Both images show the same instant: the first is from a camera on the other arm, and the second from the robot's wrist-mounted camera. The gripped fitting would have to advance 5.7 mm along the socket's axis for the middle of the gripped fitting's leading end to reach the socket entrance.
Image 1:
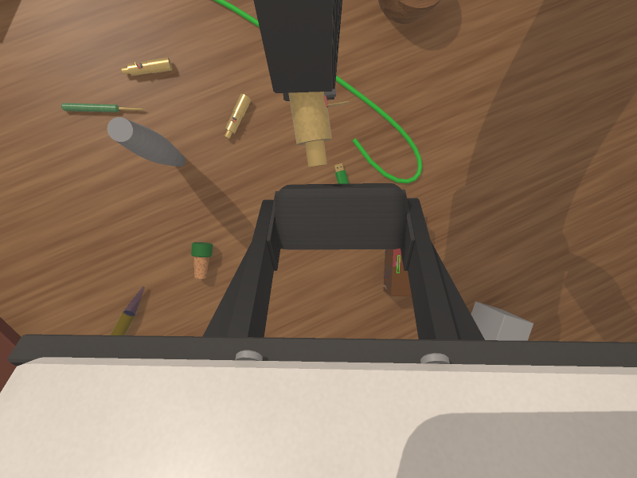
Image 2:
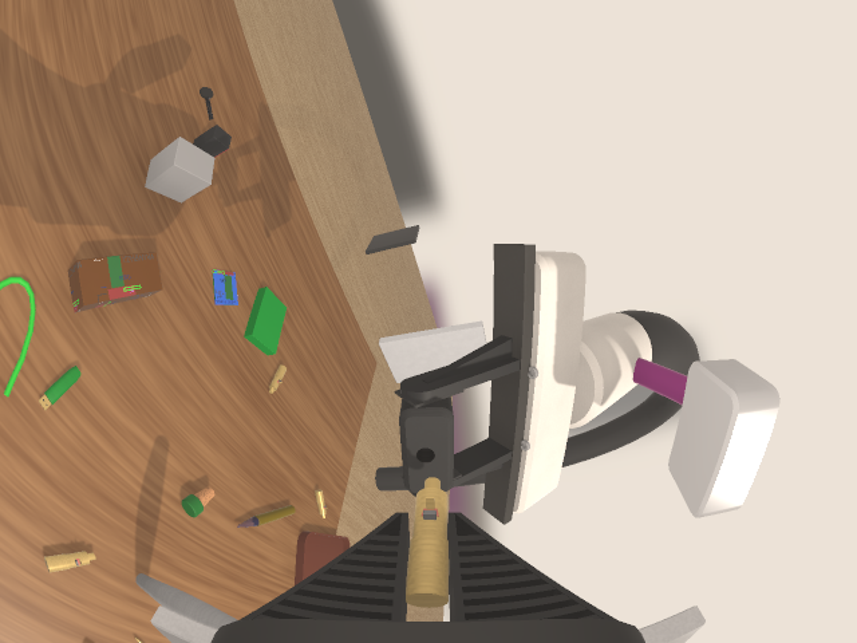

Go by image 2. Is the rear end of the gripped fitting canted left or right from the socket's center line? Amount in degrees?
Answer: 2.6° left
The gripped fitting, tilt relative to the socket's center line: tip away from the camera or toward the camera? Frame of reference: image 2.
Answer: Toward
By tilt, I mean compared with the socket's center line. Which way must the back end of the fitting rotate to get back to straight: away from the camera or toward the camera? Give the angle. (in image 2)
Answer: Toward the camera, 7.8°
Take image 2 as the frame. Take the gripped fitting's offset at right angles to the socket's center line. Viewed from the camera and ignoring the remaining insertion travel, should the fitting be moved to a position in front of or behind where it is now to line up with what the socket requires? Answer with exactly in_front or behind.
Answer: in_front
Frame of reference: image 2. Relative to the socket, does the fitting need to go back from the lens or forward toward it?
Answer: Forward toward the lens, 6.7 mm.
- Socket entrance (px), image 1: (342, 185)
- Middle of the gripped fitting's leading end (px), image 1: (317, 165)
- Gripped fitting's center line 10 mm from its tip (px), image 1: (312, 127)
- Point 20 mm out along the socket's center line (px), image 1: (342, 109)
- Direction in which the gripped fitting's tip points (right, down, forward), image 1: [0.15, 0.97, 0.19]
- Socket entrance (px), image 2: (425, 455)
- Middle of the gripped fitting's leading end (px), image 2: (432, 482)
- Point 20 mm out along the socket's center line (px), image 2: (424, 497)
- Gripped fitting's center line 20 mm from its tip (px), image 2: (430, 533)
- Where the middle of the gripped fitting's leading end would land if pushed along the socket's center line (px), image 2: (432, 471)
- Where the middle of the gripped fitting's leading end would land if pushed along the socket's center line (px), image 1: (318, 186)
